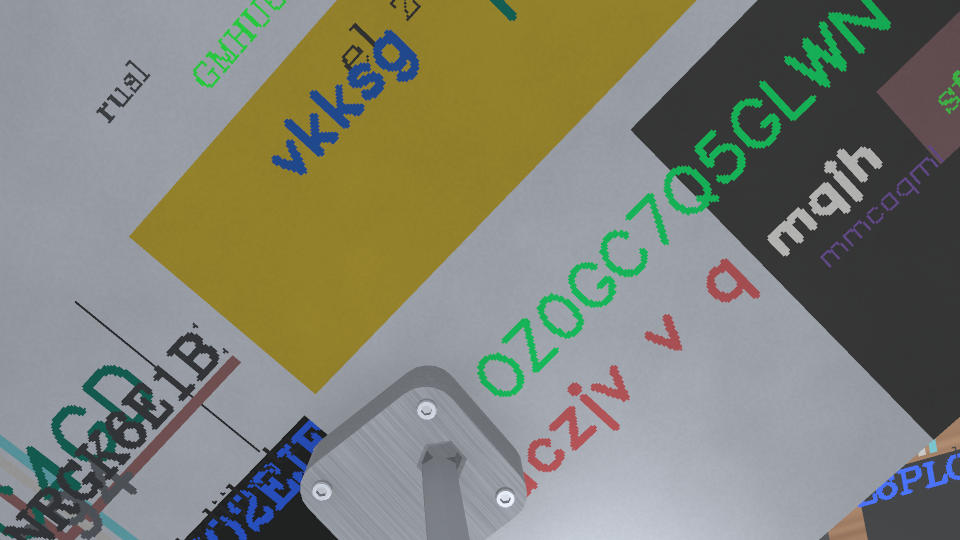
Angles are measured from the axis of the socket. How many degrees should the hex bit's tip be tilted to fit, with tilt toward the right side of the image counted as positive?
4.2°
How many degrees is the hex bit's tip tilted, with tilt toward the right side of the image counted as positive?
-4.2°
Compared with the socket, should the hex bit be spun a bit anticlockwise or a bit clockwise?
clockwise
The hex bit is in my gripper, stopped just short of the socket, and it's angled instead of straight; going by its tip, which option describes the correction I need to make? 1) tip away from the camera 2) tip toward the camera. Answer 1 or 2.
2
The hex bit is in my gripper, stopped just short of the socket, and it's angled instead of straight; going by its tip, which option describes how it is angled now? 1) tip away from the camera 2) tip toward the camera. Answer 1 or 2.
1
